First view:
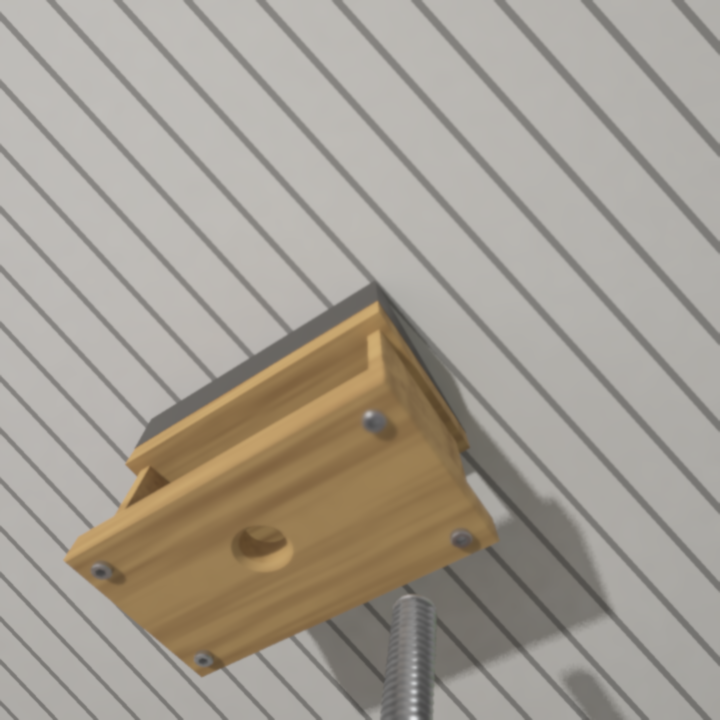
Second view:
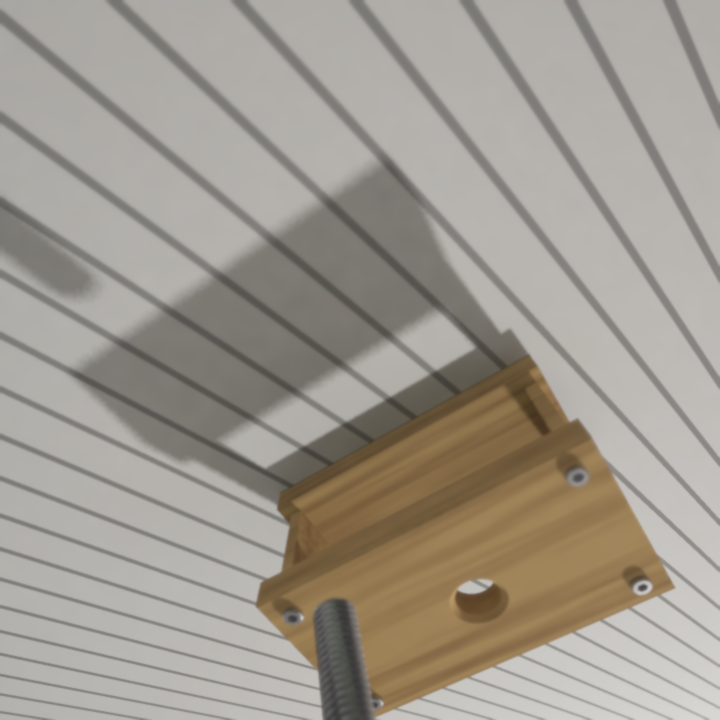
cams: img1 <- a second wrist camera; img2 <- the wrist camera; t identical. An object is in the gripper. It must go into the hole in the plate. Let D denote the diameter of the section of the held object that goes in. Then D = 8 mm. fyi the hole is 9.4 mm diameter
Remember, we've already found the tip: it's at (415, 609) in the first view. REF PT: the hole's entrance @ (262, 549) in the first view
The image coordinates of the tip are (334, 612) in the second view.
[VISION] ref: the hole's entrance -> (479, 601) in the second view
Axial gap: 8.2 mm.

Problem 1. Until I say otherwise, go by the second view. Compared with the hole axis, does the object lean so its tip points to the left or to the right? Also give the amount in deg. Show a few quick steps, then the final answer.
Tip at (334, 612)
10 mm back along its center line: (341, 662)
If it were straight, that would be at (331, 662)
The difference has a component of 9.3 px to the right
At about 6.09 px/mm, that's 9.3 / 6.09 = 1.5 mm
Its tail end leans asin(1.5 / 10) = 9° that way, so its tip points to the left
Answer: Left, 9°
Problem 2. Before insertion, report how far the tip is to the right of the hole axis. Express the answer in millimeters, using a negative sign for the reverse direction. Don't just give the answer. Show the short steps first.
Tip at (334, 612), hole at (479, 601)
Gap along the axis ≈ 8.2 mm
Pushed straight in, it lands at (336, 578)
Its miss has a component of 139.8 px to the left
Scale that way ≈ 5.1 px/mm
Offset = 139.8 / 5.1 = 27.4 mm
Answer: -27.4
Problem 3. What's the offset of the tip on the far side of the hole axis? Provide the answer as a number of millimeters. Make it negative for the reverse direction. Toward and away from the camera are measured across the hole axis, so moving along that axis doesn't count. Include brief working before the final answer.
The second view: tip at (334, 612), hole at (479, 601)
The first view: tip at (415, 609), hole at (262, 549)
Let g be the gap along the axis, d the offset away from the second view's camera, and s the offset to the right in the second view
s ≈ -27.4 mm
In the second view it looks -2.9 mm out along the axis: 0.74 g + 0.67 d + 0.1 s = -2.9
In the first view it looks 5.4 mm out along the axis: 0.71 g - 0.66 d + 0.24 s = 5.4
Solving: g = 8.2 mm, d = -9.3 mm
Answer: -9.3
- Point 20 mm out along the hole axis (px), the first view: (241, 645)
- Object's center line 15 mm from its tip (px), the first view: (408, 689)
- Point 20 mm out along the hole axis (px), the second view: (503, 698)
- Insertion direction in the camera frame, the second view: [0.00, -0.39, 0.92]
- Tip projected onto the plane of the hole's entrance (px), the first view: (411, 573)
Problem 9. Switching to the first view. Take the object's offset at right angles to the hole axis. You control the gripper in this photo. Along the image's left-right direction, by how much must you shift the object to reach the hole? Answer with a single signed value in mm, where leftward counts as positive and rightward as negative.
+28.6 mm
